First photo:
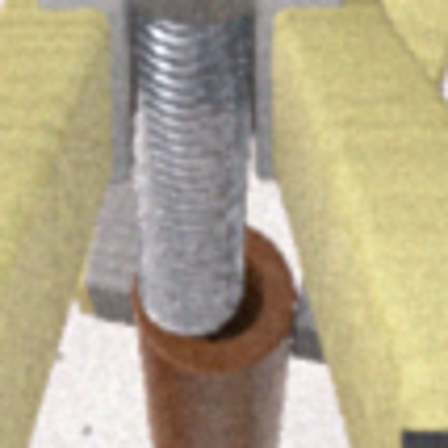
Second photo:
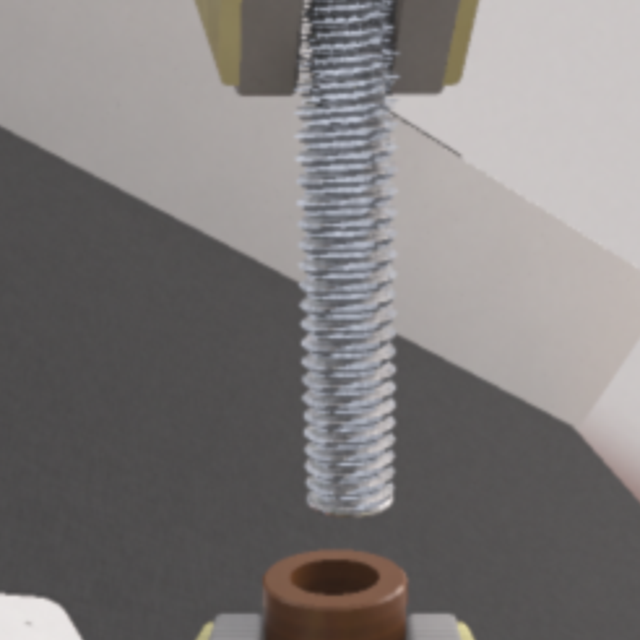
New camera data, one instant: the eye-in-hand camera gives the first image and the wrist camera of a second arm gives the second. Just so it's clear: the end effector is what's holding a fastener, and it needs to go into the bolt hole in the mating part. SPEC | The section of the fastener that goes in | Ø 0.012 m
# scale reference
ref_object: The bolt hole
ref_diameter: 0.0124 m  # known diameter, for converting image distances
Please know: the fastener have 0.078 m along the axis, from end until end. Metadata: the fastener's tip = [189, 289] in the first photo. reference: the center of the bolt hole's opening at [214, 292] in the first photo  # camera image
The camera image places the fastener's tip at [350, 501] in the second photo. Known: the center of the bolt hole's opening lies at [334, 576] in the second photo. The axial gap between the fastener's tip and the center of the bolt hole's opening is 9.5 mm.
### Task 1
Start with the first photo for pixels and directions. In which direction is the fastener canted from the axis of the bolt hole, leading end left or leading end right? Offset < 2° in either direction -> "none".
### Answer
none
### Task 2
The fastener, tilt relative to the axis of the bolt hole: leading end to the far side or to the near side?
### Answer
Near side
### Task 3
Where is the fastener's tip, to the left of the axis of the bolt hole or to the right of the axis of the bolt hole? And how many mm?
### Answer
Left, 2.9 mm
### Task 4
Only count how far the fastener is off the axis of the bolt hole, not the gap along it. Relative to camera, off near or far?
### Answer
Near
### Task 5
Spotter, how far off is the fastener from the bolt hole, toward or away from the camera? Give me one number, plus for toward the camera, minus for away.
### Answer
+3.1 mm
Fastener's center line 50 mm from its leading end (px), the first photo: [192, 58]
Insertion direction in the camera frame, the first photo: [0.02, 0.53, 0.85]
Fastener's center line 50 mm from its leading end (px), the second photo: [346, 81]
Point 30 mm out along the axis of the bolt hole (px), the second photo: [332, 353]
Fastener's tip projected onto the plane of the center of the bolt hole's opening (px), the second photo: [350, 565]
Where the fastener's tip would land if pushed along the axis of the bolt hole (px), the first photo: [190, 317]
